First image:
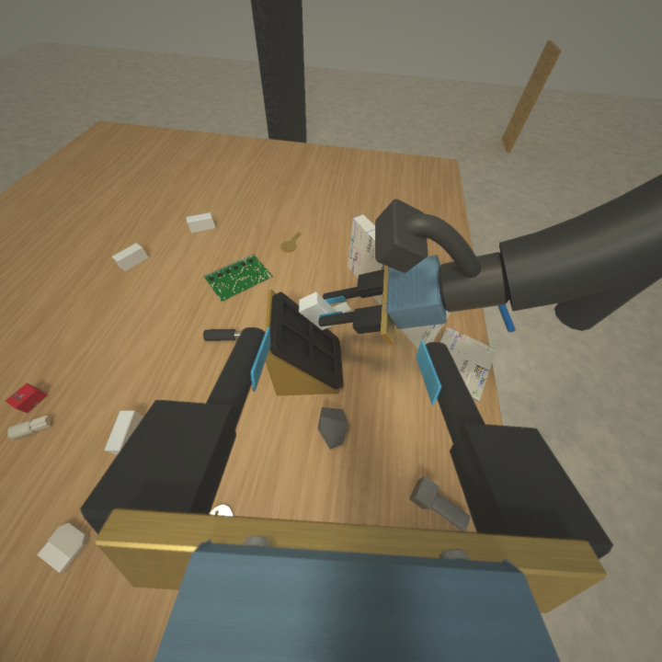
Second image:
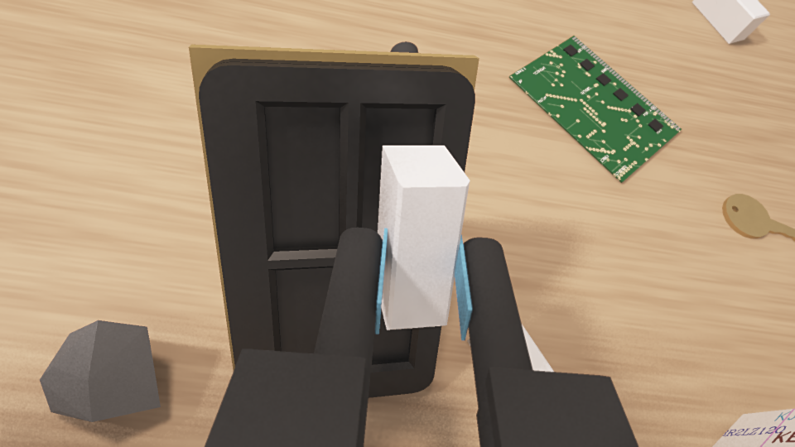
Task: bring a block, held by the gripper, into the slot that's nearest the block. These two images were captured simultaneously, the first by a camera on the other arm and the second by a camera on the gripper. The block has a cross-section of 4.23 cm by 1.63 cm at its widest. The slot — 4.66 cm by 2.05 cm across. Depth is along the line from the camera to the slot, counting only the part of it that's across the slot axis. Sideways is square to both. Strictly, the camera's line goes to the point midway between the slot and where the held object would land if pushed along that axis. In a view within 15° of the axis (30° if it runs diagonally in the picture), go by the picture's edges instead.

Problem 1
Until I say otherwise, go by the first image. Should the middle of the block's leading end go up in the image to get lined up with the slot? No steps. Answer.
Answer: yes
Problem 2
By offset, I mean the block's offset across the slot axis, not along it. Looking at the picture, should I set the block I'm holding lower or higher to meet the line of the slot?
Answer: higher
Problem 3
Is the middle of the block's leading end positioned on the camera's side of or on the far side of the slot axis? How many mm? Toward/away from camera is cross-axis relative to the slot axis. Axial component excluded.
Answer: far side, 1.3 mm
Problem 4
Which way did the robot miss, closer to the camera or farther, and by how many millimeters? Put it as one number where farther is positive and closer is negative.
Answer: +1.3 mm
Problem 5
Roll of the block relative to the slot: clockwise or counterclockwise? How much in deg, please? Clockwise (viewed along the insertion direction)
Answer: 0°
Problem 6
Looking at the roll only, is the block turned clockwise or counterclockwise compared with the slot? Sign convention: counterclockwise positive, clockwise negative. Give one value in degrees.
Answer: 0
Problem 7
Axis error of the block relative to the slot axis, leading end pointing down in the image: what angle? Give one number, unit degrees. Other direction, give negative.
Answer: 0
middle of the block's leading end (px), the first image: (310, 315)
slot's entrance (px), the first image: (298, 319)
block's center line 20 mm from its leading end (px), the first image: (325, 309)
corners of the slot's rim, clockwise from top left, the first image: (284, 301), (310, 321), (310, 336), (284, 317)
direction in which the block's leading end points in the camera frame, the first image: [-0.84, 0.33, 0.43]
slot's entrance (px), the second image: (397, 185)
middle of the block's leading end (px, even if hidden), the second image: (406, 215)
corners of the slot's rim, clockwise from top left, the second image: (367, 110), (438, 111), (423, 248), (361, 251)
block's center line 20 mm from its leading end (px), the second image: (422, 255)
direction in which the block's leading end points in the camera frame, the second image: [-0.18, -0.50, 0.84]
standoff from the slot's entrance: 15.5 mm
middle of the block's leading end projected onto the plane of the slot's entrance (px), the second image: (396, 191)
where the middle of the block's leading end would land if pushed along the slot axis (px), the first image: (299, 320)
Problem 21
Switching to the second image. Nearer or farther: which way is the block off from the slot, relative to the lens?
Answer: Farther
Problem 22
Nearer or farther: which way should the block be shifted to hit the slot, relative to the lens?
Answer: Nearer
